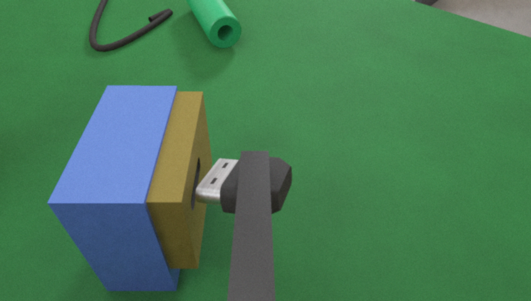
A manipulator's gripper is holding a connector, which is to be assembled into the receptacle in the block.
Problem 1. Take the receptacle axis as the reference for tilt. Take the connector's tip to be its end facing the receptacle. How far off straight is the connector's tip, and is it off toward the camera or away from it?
17°, away from the camera
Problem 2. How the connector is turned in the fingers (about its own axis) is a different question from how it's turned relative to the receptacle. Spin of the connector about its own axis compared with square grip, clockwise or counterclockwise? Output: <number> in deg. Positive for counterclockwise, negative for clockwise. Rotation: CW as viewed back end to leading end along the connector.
-14
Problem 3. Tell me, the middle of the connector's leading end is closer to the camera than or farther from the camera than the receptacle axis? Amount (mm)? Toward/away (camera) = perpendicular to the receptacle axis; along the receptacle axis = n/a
Can't tell exactly from this view: somewhere between 11.0 mm closer and 0.0 mm. I'd look again from closer, or from another side.
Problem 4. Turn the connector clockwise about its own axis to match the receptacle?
No
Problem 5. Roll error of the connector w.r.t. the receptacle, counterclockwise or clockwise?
Clockwise
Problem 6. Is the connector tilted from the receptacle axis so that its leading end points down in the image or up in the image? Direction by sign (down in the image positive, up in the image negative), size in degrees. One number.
-5
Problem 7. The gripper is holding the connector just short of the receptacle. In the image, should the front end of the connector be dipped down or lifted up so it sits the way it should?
down
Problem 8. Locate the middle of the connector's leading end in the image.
(209, 179)
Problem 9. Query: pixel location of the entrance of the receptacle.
(195, 182)
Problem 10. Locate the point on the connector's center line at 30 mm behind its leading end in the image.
(273, 186)
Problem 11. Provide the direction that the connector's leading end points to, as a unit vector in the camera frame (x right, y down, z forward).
[-0.95, -0.07, 0.29]
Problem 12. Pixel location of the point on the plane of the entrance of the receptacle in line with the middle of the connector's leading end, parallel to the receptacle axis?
(193, 179)
